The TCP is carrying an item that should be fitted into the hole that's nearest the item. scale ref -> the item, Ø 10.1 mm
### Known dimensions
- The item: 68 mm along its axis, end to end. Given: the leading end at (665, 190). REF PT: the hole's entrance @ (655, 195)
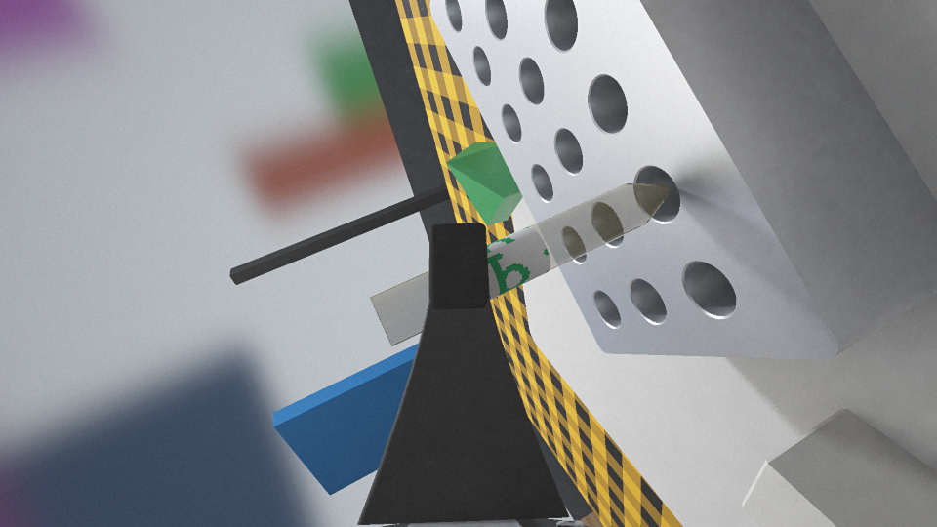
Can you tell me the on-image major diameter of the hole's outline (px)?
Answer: 58
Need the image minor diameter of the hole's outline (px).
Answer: 40
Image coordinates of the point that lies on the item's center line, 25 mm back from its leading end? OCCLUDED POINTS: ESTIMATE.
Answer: (572, 233)
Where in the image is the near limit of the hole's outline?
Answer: (674, 186)
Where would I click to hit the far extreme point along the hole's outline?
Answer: (638, 202)
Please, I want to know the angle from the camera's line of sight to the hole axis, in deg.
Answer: 52
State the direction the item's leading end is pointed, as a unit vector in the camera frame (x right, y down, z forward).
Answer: [0.89, -0.40, 0.24]
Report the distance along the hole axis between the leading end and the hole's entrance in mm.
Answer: 1.2 mm
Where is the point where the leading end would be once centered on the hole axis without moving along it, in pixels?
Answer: (651, 197)
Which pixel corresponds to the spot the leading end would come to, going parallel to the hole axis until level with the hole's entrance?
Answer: (669, 188)
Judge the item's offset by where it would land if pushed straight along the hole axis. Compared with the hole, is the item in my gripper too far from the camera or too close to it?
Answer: It's too close to the camera.
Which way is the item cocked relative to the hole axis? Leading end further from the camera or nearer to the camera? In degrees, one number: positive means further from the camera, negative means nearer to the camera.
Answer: 1
